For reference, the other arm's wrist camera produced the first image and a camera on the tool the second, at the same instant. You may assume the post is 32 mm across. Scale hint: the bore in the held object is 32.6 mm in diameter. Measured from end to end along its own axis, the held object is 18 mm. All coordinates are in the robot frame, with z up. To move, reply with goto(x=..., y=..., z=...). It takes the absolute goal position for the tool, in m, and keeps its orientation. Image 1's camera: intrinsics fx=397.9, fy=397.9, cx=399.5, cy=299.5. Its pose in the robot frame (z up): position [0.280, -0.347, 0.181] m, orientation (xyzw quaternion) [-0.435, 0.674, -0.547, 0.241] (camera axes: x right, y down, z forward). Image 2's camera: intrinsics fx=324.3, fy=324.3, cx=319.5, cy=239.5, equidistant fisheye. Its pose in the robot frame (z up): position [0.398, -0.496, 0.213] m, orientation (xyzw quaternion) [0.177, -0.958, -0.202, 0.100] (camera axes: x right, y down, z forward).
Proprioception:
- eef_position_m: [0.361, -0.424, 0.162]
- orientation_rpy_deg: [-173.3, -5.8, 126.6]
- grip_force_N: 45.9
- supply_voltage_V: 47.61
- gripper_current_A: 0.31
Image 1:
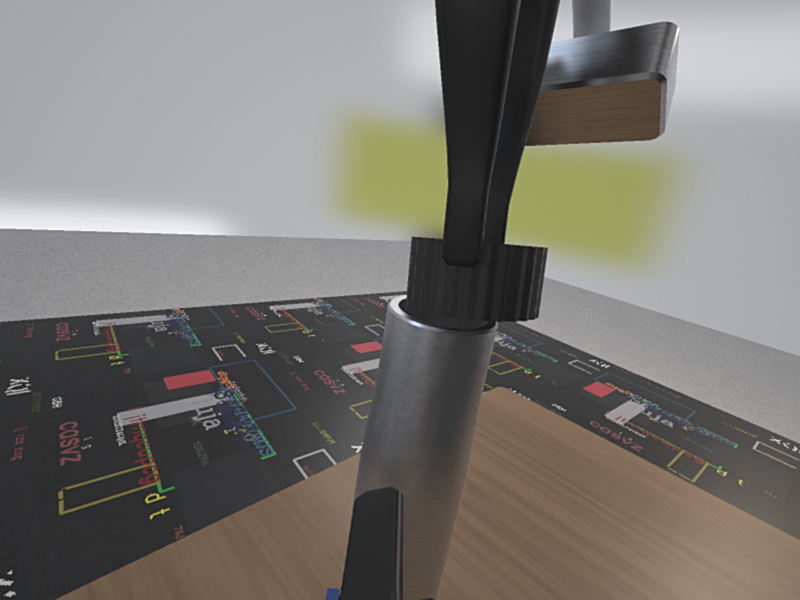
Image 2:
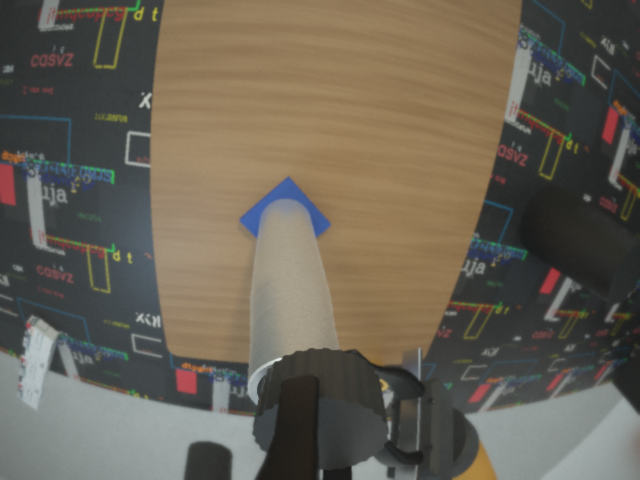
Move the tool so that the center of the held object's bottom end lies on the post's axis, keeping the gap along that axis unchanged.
goto(x=0.367, y=-0.419, z=0.162)
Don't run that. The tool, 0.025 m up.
goto(x=0.361, y=-0.424, z=0.187)
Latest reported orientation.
[-173.3, -5.8, 126.6]
